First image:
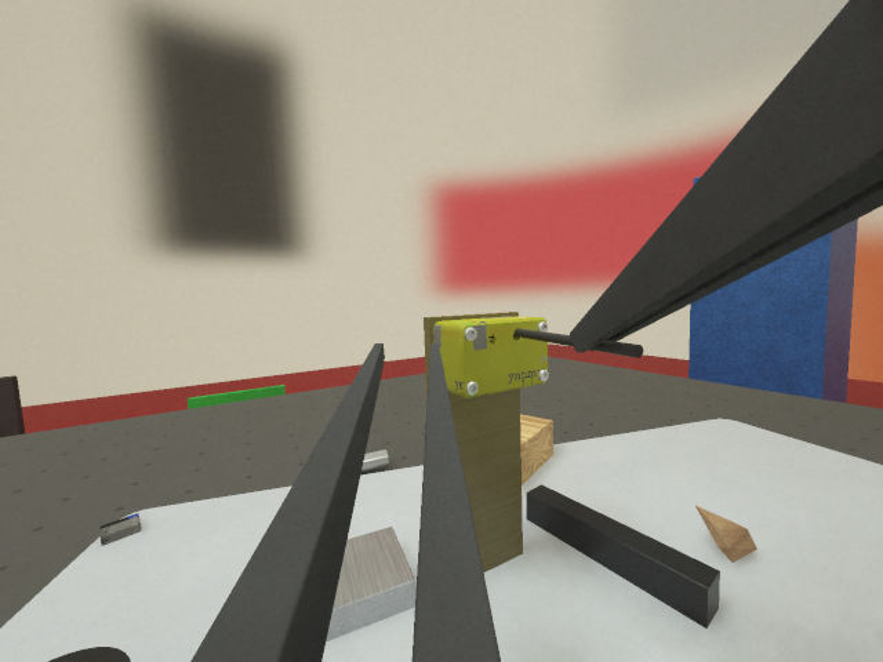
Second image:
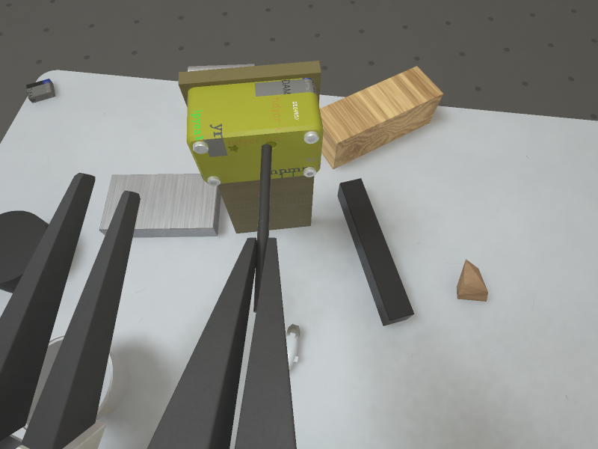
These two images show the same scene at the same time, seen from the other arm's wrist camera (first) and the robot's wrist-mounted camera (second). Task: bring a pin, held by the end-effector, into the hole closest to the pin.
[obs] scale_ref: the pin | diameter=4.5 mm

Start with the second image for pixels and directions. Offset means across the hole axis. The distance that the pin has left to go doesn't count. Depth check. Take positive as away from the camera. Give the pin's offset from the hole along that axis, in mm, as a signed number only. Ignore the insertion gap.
-2.6
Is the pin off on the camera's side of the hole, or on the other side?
the camera's side
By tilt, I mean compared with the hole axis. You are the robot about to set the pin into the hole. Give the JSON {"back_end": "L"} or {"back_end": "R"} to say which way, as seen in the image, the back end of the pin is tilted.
{"back_end": "L"}
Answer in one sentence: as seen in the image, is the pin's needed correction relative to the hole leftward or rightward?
Its needed correction is rightward.
